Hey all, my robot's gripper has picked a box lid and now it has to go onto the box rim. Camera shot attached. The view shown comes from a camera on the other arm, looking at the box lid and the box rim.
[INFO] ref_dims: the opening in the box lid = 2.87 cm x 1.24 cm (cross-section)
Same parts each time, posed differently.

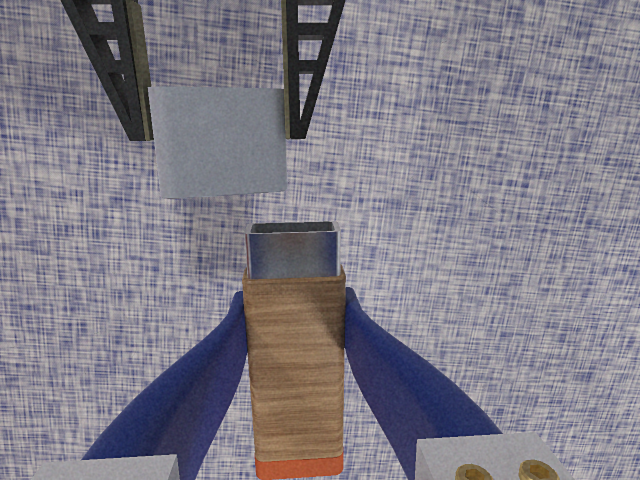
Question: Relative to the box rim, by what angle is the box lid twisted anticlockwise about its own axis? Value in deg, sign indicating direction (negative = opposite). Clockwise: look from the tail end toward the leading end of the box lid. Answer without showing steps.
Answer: +16
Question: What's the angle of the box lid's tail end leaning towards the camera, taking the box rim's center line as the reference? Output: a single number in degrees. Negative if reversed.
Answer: -3
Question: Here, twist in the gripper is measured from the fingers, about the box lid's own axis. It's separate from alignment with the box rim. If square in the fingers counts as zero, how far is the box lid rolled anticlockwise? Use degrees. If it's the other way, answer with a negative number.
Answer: +17
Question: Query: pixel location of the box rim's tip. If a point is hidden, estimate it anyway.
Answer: (292, 227)
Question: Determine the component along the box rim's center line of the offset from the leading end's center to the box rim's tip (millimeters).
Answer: 11.7 mm

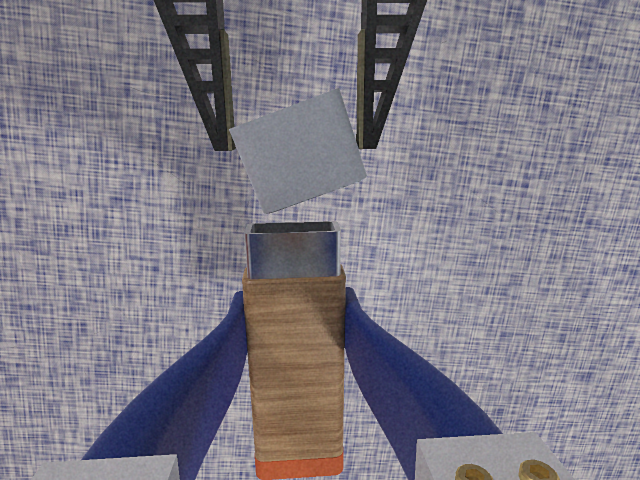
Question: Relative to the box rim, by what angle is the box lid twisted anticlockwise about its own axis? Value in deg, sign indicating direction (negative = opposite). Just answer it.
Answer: -2
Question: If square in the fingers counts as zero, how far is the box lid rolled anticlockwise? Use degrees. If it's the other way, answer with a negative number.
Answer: 0
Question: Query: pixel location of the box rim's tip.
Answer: (292, 227)
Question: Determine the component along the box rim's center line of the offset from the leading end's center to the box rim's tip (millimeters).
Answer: 8.3 mm

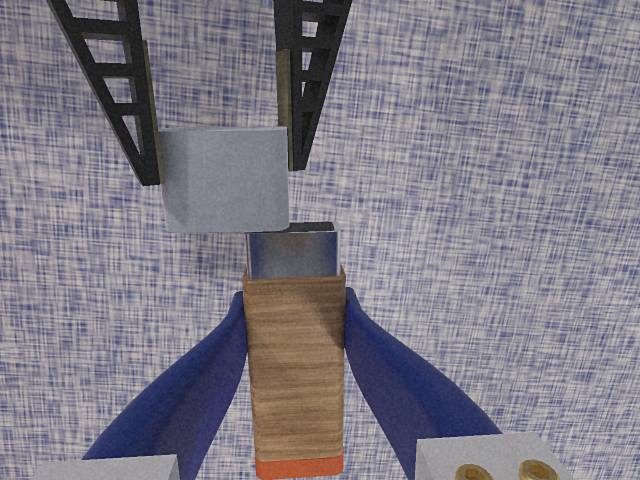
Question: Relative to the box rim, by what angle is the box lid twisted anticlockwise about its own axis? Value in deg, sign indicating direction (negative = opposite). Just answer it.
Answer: -1
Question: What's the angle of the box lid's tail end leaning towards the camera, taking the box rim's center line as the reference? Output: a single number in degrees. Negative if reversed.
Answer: 0
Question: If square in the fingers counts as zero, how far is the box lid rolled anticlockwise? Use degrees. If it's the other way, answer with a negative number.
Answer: -28
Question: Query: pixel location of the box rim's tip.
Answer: (292, 227)
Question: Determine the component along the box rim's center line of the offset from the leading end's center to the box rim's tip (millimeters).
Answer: 2.2 mm

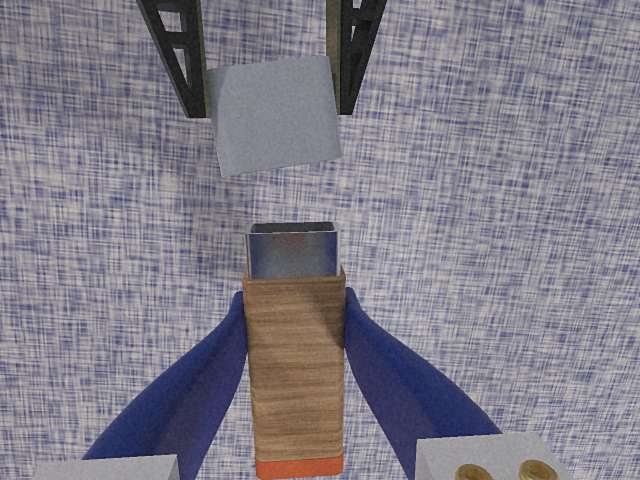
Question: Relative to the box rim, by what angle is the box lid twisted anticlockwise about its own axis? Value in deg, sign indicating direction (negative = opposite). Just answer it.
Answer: +5
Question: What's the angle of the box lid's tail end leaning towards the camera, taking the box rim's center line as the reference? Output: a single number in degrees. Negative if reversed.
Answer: -8
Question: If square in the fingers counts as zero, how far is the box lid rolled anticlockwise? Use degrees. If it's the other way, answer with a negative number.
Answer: -16
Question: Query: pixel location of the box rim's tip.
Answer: (292, 227)
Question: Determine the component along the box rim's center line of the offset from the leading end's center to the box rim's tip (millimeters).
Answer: 17.3 mm

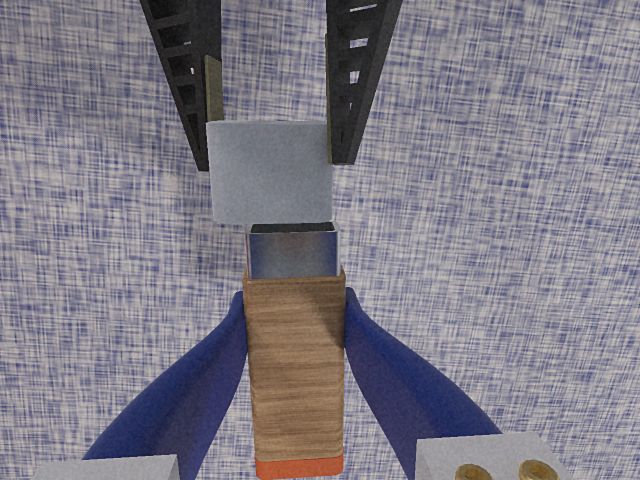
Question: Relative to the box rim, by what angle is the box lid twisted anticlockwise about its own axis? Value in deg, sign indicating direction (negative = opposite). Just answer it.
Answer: +1
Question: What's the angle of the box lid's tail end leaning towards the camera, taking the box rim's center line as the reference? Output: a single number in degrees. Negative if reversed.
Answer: 0
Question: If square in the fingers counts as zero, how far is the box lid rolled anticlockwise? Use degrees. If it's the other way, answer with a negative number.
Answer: +26
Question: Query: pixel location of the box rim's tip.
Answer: (292, 227)
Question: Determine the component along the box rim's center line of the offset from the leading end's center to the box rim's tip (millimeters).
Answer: 3.6 mm

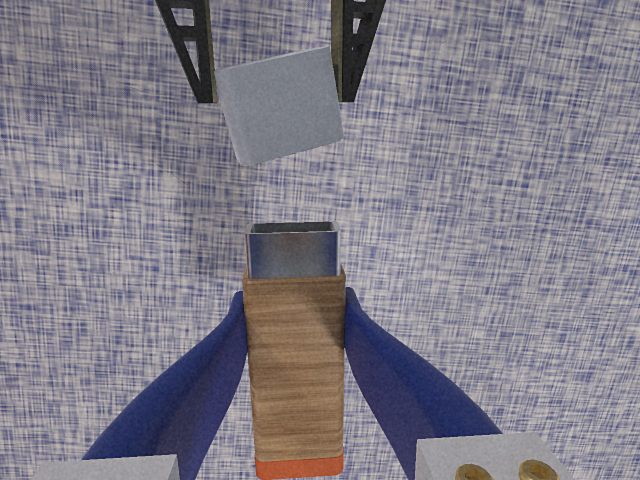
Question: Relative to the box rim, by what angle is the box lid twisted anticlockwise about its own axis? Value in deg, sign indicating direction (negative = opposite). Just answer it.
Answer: +14
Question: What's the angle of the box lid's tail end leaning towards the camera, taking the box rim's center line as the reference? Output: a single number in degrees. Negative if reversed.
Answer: +8
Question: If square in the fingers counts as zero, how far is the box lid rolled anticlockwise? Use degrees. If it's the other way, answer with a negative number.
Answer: 0
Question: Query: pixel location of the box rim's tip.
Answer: (292, 227)
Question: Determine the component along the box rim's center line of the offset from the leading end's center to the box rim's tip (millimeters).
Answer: 20.9 mm

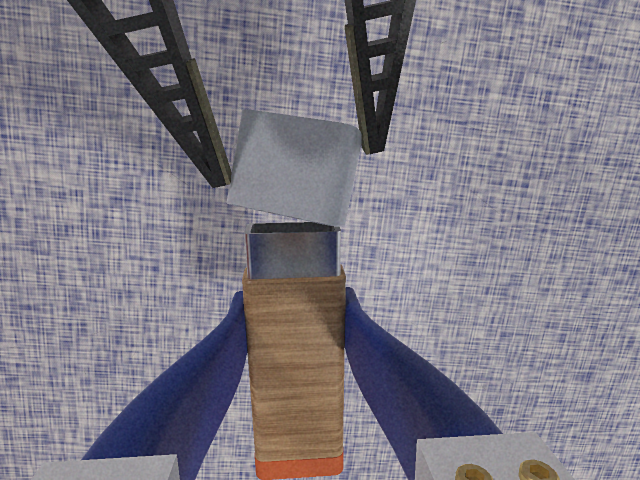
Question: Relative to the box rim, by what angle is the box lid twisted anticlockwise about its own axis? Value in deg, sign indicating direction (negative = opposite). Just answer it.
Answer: -22
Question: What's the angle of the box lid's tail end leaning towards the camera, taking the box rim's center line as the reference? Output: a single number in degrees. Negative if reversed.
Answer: -12
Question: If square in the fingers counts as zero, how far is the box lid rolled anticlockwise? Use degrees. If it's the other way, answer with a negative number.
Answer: -17
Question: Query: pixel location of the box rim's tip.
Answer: (292, 227)
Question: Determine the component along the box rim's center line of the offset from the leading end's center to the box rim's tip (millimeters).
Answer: 4.3 mm

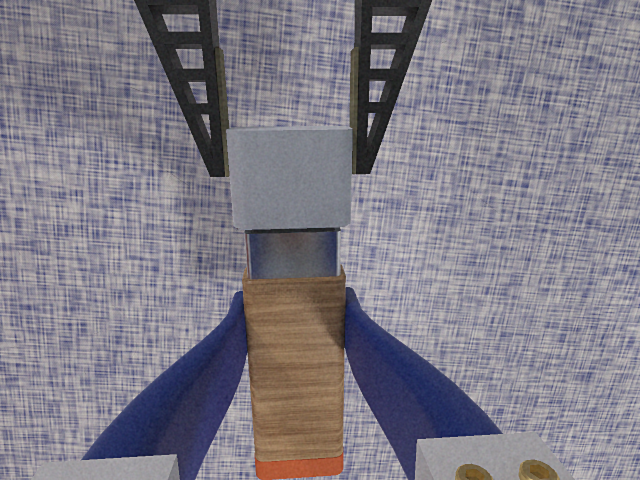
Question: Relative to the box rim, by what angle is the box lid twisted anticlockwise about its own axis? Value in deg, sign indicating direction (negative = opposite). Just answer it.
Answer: 0
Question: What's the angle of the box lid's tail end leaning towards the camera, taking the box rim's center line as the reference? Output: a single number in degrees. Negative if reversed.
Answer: 0
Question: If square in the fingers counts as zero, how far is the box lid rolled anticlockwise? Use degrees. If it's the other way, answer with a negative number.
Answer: 0
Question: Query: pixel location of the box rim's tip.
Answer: (292, 227)
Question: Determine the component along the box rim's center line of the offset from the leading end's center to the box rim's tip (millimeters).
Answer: 2.0 mm
